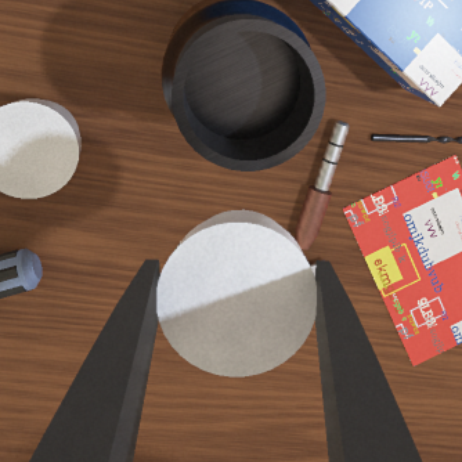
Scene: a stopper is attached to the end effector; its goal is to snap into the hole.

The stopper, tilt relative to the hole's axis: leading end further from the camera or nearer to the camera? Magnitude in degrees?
Further, 6°

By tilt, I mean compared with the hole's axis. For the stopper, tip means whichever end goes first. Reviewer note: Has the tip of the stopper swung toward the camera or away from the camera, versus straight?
The tip has swung 6° away from the camera.

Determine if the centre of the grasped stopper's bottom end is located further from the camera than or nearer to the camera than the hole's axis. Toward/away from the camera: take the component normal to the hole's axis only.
Further

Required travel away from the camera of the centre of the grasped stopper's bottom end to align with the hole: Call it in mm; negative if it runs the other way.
-39.3

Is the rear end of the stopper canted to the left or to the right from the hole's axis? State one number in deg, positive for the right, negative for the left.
-4

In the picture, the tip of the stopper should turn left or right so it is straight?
left

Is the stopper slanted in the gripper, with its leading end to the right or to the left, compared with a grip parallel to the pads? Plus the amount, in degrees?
0°
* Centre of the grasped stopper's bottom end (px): (240, 264)
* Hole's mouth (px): (249, 97)
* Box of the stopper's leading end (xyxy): [183, 209, 296, 318]
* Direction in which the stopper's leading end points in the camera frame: [-0.04, -0.13, 0.99]

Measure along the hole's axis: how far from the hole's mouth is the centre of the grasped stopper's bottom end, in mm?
Unclear from nearly end-on: roughly 6 to 24 mm. A look from the side would settle it.
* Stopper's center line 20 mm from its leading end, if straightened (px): (246, 302)
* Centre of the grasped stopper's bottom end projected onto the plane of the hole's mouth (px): (236, 246)
